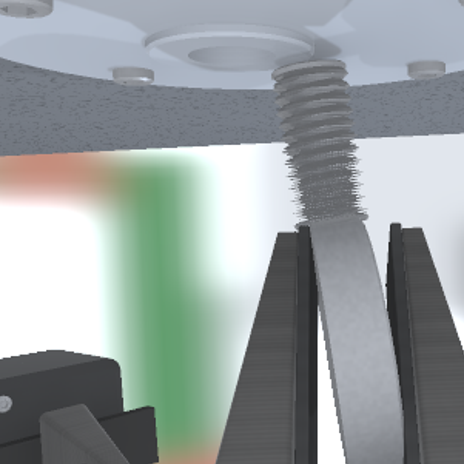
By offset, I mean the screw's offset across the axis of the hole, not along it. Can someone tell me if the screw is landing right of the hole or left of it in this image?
It's landing right of it.
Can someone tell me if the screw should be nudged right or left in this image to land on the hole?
It should be nudged left.
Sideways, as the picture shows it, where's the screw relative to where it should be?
Too far right
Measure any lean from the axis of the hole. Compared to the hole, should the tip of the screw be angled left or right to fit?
Right.
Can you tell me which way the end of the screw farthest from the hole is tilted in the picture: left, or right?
Right
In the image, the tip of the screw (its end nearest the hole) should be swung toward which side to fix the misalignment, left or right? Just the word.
right
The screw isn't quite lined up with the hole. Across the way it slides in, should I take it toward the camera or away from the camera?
toward
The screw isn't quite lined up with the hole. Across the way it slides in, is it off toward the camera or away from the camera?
away
